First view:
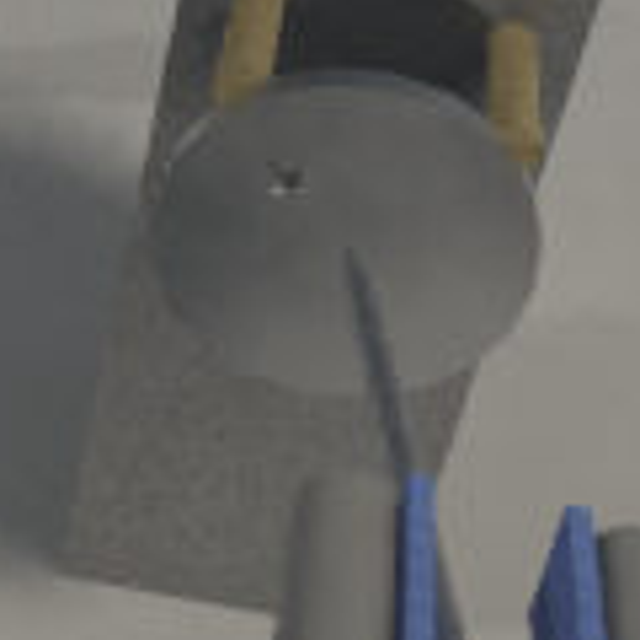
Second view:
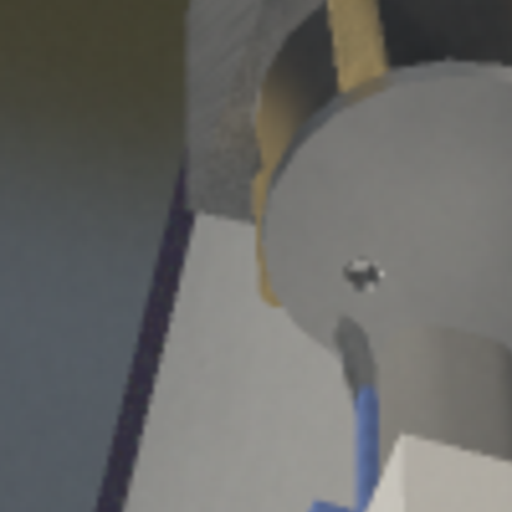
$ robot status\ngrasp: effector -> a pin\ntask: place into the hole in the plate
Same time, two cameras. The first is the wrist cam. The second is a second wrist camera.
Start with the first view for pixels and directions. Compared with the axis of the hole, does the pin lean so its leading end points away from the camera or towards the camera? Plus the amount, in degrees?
towards, 1°
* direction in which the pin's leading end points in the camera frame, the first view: [-0.20, -0.53, 0.82]
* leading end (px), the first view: (348, 248)
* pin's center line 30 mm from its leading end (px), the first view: (417, 528)
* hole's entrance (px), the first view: (286, 178)
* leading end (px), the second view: (342, 315)

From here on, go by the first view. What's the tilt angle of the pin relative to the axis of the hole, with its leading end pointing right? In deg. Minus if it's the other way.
-13

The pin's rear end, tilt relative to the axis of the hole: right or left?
right
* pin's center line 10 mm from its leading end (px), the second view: (359, 368)
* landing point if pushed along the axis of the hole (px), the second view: (331, 220)
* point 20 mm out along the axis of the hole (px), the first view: (264, 325)

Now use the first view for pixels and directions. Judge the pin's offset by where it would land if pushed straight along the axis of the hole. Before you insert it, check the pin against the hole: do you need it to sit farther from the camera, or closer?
Farther

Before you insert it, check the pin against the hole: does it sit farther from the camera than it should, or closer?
Closer
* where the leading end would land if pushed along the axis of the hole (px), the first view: (358, 147)
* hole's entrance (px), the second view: (361, 275)

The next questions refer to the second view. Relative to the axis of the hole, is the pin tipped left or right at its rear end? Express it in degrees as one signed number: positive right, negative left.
5
